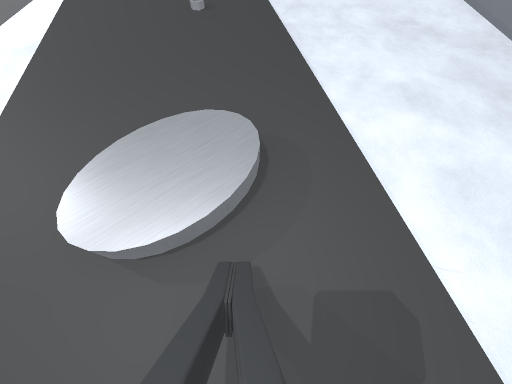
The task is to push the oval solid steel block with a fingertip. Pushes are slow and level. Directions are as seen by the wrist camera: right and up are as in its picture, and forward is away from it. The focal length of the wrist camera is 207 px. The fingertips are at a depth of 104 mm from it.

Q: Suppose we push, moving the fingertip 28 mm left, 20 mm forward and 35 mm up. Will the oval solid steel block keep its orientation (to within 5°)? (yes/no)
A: yes
